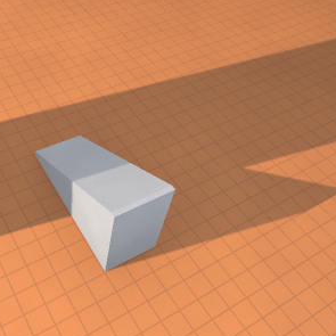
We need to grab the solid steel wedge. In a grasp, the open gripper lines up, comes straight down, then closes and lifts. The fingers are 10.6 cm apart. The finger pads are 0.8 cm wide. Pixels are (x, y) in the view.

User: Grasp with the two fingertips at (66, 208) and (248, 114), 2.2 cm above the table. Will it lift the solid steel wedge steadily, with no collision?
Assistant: Yes.
